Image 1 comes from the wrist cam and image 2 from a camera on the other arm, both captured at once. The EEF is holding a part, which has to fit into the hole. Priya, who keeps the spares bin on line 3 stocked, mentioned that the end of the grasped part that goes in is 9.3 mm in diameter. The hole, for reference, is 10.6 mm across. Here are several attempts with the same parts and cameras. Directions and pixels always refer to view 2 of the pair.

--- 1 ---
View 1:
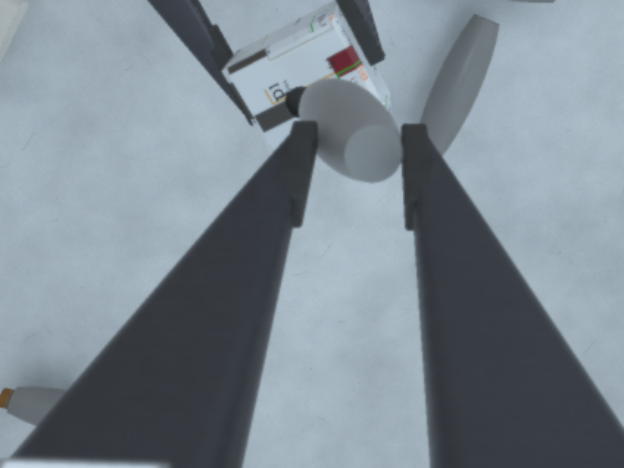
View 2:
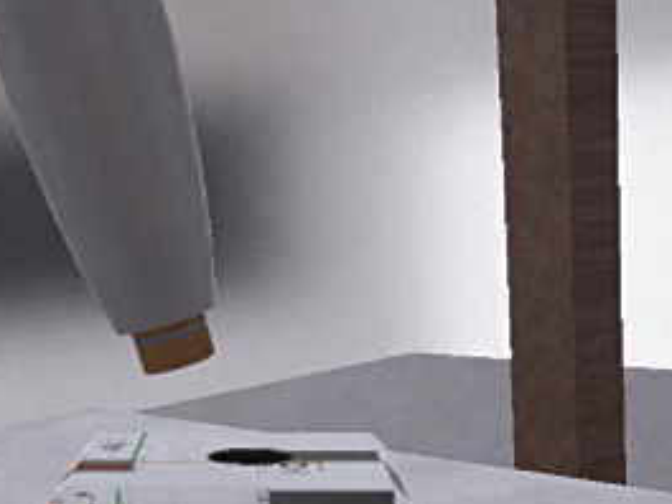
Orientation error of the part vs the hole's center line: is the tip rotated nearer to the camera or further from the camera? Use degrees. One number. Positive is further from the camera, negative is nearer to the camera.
+1

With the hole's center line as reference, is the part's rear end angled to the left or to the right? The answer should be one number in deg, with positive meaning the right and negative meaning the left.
-16

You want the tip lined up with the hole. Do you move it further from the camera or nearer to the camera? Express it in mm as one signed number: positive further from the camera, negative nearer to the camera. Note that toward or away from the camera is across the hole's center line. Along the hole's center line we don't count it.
+1.0
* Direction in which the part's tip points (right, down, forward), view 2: [0.28, 0.92, 0.27]

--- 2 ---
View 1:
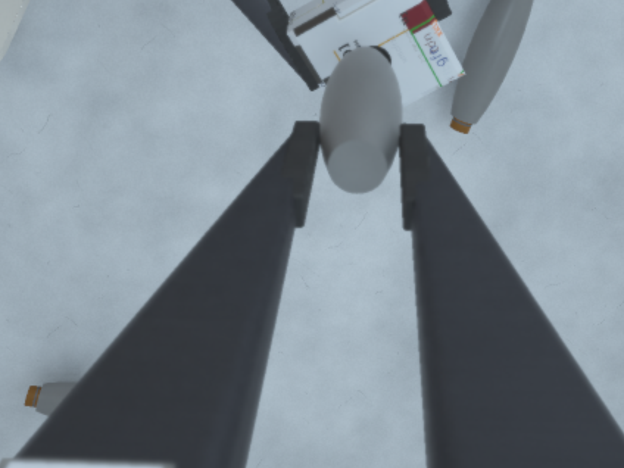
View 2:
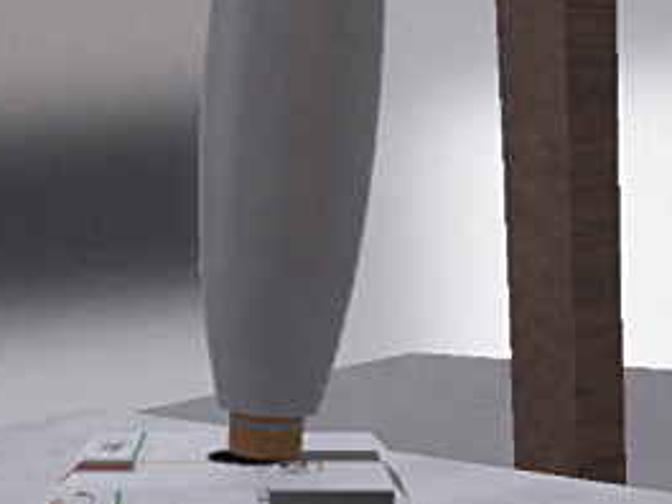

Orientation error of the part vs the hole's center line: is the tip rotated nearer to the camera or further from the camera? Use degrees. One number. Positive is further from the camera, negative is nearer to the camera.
+2

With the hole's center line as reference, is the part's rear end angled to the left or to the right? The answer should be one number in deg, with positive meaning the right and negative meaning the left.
+4

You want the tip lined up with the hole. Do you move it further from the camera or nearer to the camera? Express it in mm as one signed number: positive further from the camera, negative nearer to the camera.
+2.1
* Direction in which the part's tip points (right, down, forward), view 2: [-0.07, 0.96, 0.28]

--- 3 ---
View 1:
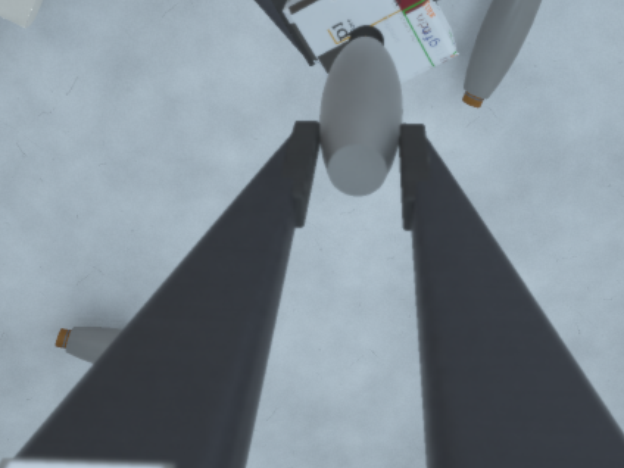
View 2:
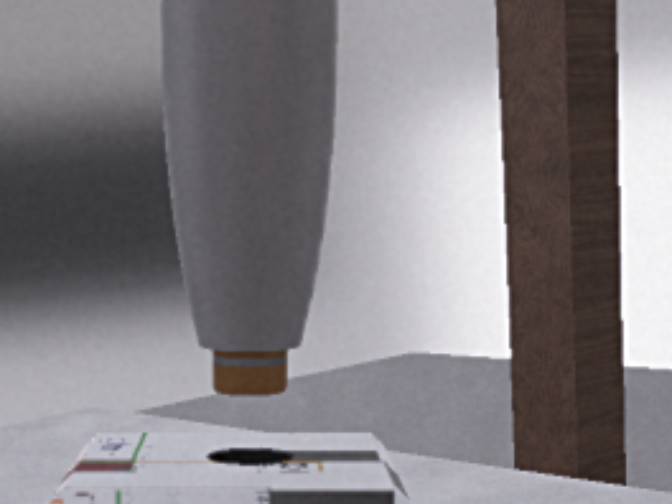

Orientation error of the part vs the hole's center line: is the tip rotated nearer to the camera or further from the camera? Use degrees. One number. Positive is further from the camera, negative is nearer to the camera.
0

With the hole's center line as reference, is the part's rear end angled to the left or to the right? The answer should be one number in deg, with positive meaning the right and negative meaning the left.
0

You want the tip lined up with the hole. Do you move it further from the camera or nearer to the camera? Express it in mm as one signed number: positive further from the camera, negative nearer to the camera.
+0.2
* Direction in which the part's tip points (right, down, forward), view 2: [0.00, 0.97, 0.25]
